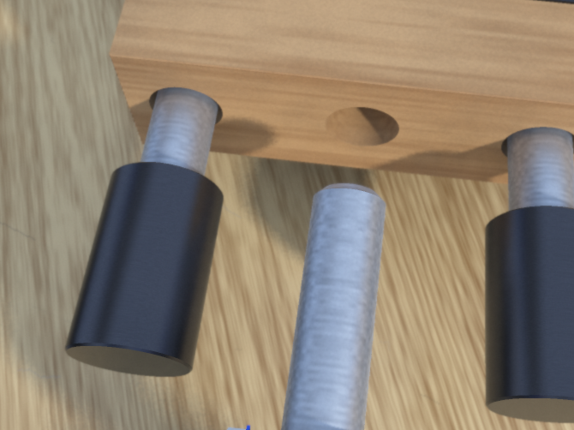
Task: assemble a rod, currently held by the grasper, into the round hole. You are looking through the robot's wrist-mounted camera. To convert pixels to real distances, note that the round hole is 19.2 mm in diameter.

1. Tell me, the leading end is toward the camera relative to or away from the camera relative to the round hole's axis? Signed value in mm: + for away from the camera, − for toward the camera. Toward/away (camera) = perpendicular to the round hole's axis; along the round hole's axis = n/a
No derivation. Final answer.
-16.6
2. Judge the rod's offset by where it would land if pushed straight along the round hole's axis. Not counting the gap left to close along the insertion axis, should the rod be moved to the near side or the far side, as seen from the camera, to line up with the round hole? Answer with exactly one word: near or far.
far
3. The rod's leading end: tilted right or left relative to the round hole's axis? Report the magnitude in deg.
right, 1 deg
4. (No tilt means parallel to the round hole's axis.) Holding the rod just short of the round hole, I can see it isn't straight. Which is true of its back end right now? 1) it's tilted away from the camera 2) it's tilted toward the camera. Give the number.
1
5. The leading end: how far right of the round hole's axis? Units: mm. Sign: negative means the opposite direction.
-1.3
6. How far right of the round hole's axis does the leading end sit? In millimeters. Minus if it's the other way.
-1.3
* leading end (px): x=350, y=193
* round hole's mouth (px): x=361, y=127
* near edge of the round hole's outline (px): x=363, y=107
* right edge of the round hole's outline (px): x=399, y=130
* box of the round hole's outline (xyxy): [325, 106, 399, 146]
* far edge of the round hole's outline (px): x=360, y=145
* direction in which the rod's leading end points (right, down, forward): [0.13, -0.92, 0.38]
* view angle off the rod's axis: 69 deg
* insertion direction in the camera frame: [0.11, -0.88, 0.46]
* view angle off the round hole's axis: 58 deg
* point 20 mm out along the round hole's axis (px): x=355, y=196
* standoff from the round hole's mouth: 27.5 mm
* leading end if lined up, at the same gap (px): x=353, y=224
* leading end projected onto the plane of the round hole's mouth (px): x=360, y=90
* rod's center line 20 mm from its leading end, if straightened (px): x=342, y=279
